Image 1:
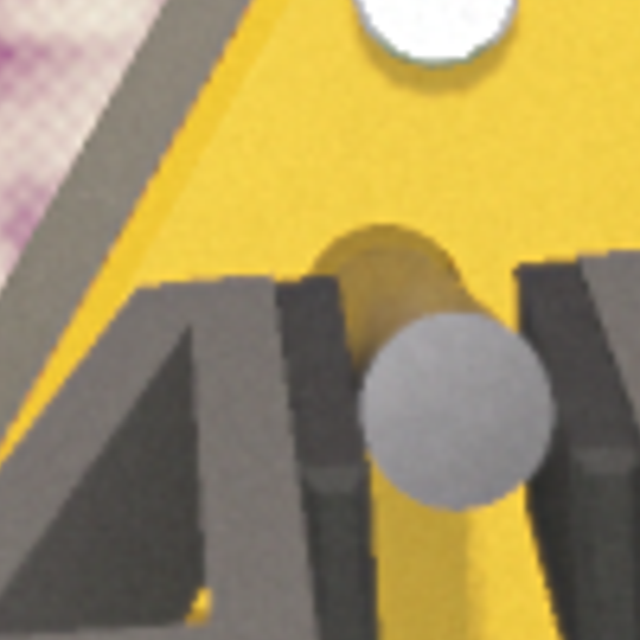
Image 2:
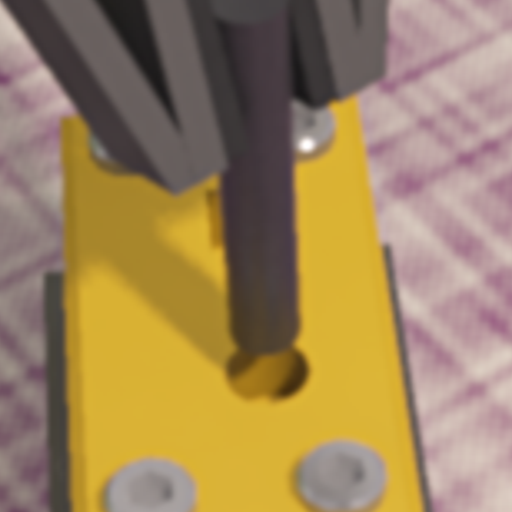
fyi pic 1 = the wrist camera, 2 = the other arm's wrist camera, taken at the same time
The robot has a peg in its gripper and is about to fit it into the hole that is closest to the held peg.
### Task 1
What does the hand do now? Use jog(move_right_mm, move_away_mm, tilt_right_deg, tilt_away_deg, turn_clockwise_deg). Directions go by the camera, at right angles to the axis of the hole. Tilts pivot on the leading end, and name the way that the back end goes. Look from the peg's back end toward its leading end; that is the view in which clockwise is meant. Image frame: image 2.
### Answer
jog(0.0, 0.0, 0, 0, 0)
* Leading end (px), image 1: (390, 320)
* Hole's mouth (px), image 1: (384, 310)
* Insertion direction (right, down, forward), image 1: [-0.01, 0.18, 0.98]
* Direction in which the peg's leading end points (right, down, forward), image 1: [-0.02, 0.18, 0.98]
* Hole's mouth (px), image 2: (267, 371)
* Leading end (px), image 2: (265, 328)
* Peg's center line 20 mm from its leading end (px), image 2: (254, 129)
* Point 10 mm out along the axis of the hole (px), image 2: (262, 279)
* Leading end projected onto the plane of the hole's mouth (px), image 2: (267, 371)
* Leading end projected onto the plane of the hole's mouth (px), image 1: (384, 310)
